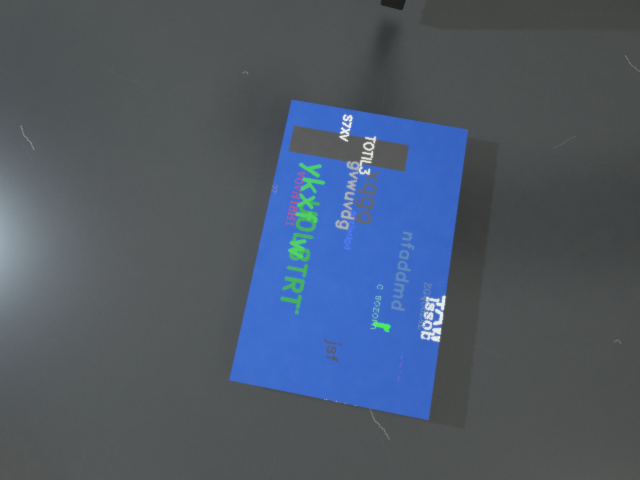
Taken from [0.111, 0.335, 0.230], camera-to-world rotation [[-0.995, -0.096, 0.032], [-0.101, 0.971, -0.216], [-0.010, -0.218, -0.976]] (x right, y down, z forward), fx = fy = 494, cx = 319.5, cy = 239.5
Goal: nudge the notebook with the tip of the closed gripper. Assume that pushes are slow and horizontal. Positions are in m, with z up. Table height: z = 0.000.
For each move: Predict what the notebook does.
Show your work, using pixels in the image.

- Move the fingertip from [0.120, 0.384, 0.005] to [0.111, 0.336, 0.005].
Center of mass: [354, 250]
Path: [292, 467] to [324, 354]
The line of the push goes through the center of mass.
That leaves almost no lever to turn it.
Answer: It slides along with almost no turn.
